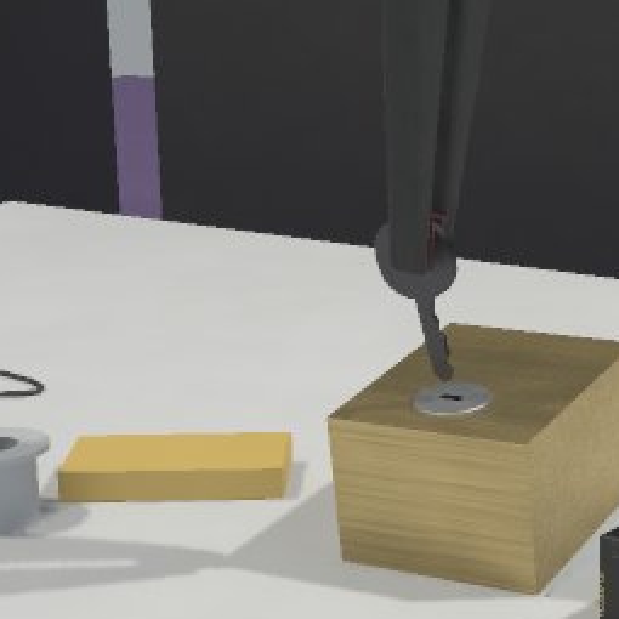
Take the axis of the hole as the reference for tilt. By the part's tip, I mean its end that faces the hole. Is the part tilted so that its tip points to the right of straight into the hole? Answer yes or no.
yes
